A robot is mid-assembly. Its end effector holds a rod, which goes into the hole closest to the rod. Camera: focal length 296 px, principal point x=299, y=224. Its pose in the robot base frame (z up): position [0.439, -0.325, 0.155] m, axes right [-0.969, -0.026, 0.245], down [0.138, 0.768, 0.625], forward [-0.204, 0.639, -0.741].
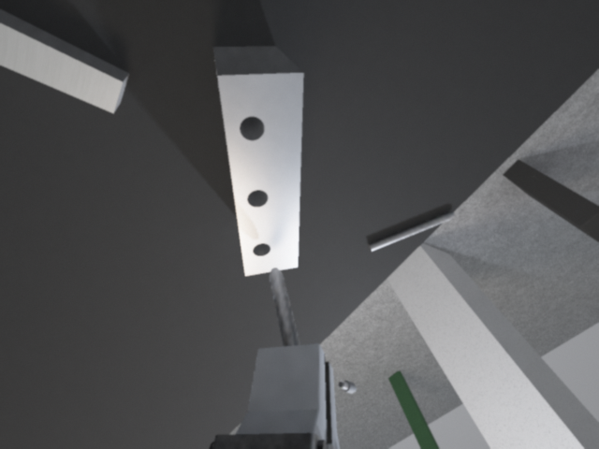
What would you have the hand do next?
Shift the rod 3.9 mm left and 6.6 mm to the near side. Then guide it straight in.
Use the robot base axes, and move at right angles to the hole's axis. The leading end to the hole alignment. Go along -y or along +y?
-y
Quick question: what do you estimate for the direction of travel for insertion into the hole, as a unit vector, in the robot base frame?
[0.00, 0.00, -1.00]
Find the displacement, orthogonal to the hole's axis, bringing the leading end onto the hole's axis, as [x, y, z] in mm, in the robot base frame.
[4.6, -6.1, 0.0]
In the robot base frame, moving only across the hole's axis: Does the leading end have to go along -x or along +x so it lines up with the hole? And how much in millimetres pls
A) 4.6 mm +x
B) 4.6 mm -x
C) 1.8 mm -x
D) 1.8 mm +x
A
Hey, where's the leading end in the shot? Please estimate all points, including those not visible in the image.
x=274, y=270
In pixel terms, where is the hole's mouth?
x=261, y=250
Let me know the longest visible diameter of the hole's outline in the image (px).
18 px
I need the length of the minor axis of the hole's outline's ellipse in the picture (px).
13 px
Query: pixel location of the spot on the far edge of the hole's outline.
x=263, y=256
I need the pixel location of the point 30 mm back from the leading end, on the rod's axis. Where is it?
x=287, y=324
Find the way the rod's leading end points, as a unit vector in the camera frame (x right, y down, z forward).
[-0.23, -0.63, 0.74]
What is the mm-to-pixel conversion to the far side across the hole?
1.4
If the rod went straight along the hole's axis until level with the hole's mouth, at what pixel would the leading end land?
x=271, y=257
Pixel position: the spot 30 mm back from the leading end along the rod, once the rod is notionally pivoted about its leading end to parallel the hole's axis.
x=288, y=323
